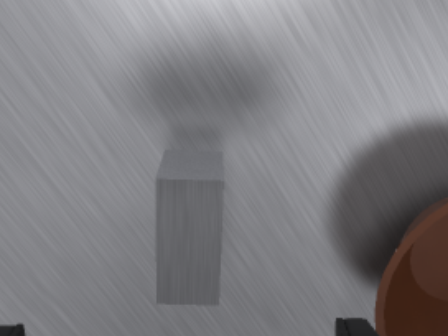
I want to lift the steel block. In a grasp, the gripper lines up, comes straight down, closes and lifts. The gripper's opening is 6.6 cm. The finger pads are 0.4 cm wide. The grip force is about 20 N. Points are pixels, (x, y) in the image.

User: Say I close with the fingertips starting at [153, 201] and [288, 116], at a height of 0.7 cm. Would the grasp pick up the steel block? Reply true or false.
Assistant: false
